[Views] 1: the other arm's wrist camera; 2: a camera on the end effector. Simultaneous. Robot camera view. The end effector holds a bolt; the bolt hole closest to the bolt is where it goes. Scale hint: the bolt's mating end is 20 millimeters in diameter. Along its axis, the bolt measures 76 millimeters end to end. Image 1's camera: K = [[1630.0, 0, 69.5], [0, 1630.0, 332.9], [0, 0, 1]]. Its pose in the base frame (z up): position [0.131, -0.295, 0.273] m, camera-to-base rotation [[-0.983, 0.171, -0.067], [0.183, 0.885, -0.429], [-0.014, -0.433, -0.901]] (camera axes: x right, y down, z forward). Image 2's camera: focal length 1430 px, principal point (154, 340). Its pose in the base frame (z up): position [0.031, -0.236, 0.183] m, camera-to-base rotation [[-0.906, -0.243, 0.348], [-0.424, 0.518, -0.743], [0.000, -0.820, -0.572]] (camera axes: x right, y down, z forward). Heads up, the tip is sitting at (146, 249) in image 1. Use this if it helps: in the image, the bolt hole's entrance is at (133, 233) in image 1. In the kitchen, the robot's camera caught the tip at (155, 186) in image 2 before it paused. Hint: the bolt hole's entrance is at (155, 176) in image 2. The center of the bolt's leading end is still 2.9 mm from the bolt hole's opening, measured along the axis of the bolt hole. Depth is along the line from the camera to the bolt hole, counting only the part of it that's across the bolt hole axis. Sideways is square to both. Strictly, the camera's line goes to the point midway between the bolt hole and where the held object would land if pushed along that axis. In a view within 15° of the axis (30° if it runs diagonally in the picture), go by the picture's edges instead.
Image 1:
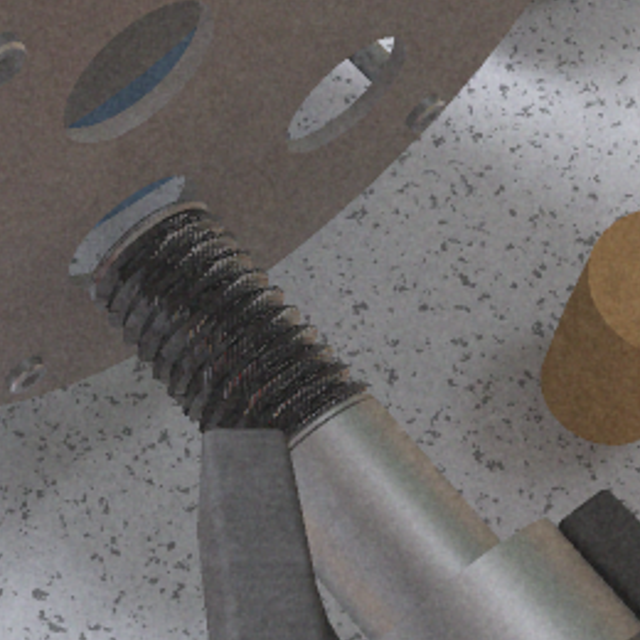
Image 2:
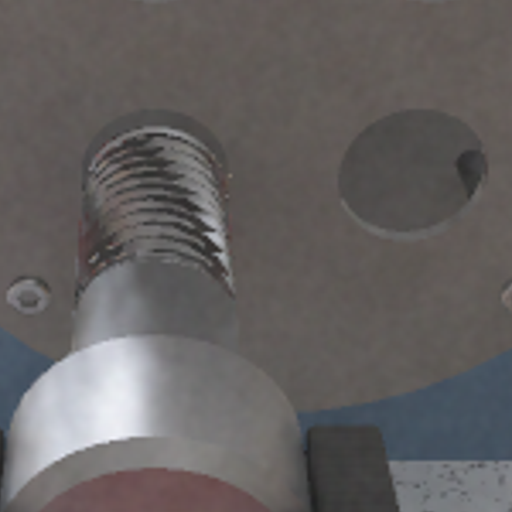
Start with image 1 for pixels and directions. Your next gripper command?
It's lined up and straight, so guide it straight in.
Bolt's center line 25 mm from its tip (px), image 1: (267, 392)
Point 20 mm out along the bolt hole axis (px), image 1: (227, 345)
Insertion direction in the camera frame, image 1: [-0.58, -0.73, 0.36]
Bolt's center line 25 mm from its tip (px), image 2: (155, 284)
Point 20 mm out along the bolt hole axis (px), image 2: (155, 251)
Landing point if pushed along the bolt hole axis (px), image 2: (155, 176)
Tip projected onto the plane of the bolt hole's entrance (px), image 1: (133, 233)
